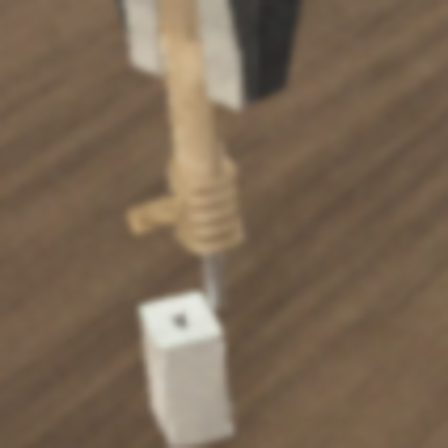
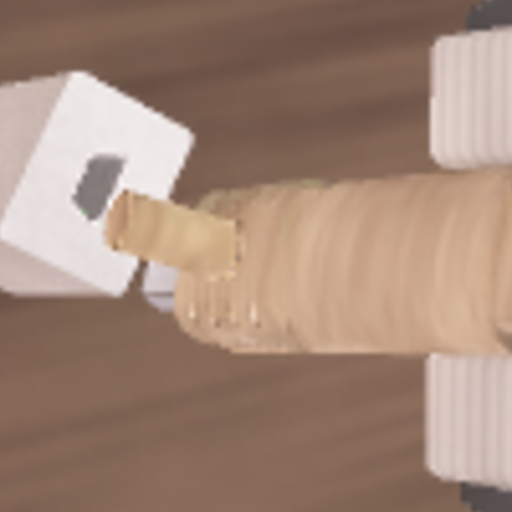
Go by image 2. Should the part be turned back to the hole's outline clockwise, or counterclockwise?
clockwise
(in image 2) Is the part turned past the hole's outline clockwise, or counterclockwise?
counterclockwise
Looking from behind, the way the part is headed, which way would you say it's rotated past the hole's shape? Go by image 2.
Counterclockwise.
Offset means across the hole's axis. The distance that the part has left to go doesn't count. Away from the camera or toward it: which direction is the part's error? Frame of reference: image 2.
Away from the camera.
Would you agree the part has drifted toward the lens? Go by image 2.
No
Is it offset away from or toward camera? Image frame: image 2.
Away
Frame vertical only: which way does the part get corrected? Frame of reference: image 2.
Toward the top
